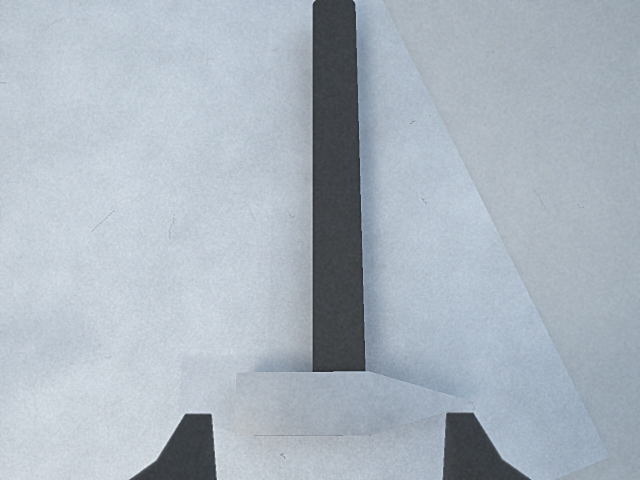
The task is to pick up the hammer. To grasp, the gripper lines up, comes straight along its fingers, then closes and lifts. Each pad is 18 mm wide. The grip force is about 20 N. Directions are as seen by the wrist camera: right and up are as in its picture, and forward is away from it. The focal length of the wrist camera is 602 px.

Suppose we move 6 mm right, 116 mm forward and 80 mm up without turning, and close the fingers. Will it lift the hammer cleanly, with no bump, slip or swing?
No.

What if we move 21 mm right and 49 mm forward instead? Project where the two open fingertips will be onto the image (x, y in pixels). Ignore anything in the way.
(310, 393) and (479, 392)

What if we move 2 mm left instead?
(206, 449) and (435, 448)
